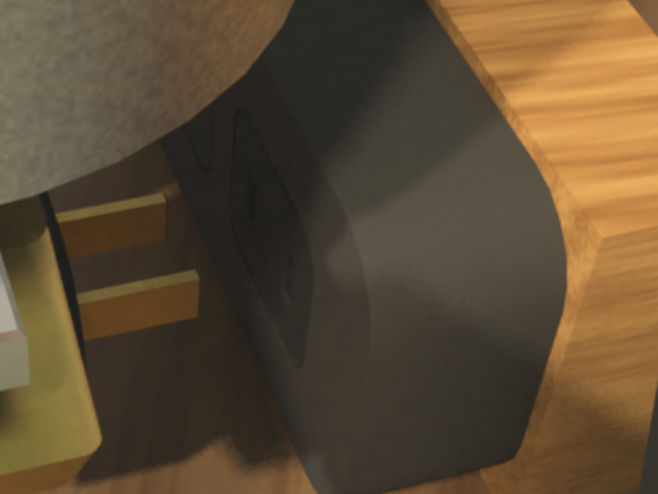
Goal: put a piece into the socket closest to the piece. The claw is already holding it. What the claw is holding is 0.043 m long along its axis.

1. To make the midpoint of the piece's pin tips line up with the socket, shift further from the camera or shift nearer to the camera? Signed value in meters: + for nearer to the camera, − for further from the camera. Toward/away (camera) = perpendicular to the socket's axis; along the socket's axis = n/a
0.0001
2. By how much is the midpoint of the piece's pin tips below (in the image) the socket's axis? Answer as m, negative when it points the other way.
-0.0002
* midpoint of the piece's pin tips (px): (182, 253)
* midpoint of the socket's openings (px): (268, 237)
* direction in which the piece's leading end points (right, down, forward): [0.96, -0.20, 0.21]
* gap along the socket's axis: 0.0104 m
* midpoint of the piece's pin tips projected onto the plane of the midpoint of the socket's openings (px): (267, 236)
